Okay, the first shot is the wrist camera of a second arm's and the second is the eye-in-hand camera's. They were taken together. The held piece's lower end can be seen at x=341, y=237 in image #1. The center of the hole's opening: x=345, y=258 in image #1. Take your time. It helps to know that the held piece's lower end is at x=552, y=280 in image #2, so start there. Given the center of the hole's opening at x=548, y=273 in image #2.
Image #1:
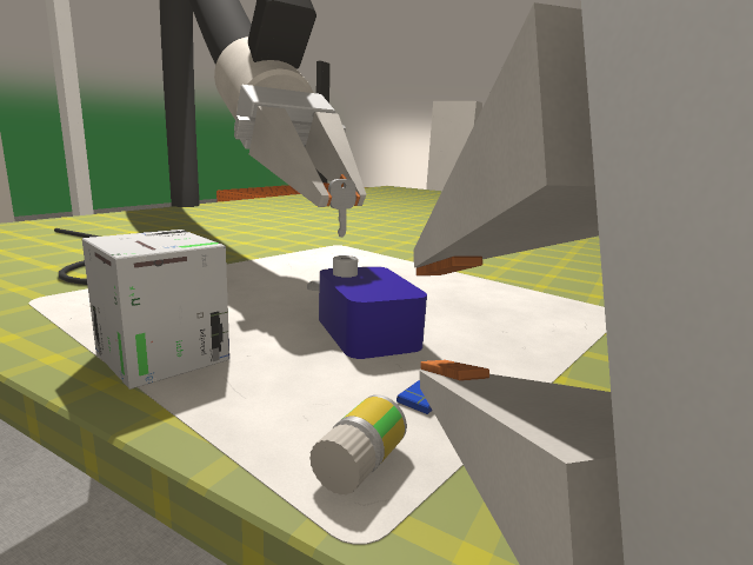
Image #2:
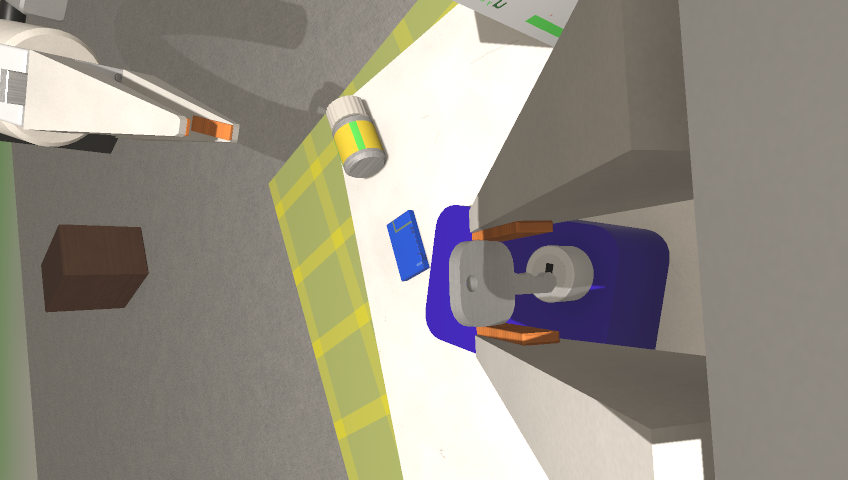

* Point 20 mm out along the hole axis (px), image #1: x=346, y=229
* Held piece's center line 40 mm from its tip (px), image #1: x=342, y=179
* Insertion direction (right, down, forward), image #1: [-0.05, 0.96, 0.28]
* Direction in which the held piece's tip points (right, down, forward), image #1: [-0.04, 0.96, 0.28]
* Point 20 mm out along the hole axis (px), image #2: x=508, y=275
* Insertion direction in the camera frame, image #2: [0.72, 0.02, 0.70]
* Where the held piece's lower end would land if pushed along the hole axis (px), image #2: x=577, y=279
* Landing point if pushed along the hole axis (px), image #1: x=340, y=254
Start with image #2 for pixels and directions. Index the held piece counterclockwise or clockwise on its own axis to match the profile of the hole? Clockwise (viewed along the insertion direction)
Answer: Clockwise
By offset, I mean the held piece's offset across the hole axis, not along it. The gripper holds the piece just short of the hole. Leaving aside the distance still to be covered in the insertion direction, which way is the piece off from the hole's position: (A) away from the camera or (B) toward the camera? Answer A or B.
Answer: B
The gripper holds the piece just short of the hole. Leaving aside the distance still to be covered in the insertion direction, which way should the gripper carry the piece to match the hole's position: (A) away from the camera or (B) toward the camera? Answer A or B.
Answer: A
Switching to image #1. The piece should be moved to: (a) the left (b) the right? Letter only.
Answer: b
